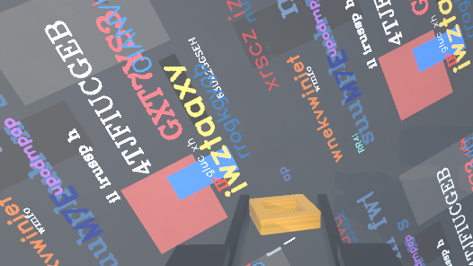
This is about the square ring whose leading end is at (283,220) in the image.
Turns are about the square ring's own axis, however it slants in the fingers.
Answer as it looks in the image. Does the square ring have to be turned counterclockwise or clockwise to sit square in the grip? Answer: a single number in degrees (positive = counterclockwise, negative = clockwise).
-16

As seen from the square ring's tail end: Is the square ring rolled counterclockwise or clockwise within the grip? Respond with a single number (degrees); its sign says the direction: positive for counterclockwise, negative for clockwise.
16

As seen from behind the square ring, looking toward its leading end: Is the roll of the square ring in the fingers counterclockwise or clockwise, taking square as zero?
counterclockwise

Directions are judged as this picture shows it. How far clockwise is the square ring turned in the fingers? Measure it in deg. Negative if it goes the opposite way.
-16
